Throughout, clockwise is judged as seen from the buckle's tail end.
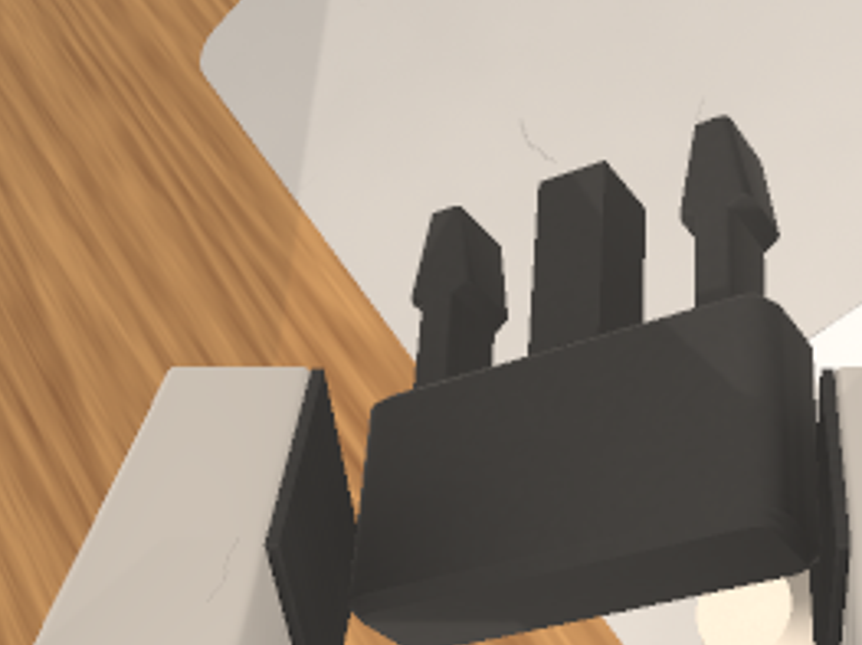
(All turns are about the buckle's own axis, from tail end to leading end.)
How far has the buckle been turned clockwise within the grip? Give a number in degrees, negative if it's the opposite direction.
-26
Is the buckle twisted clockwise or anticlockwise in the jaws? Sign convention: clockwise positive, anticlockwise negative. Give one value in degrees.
-26
